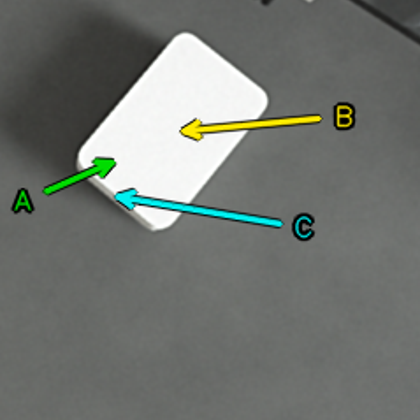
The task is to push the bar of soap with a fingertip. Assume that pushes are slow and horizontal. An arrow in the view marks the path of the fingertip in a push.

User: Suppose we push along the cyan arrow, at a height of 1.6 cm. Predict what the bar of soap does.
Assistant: It slides, and turns clockwise by about 35° (seen from above).
